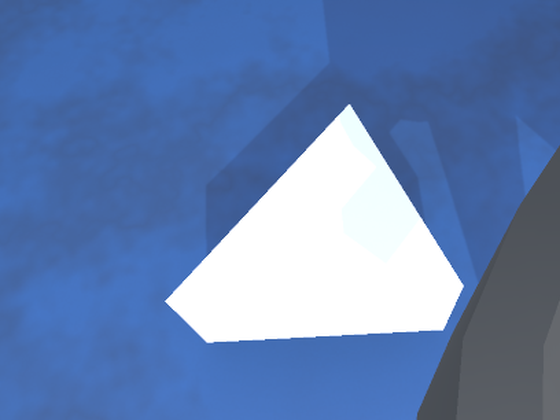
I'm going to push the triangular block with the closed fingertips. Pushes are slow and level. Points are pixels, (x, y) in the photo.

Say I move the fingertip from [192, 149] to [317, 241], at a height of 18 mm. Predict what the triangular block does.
It slides along with almost no turn.
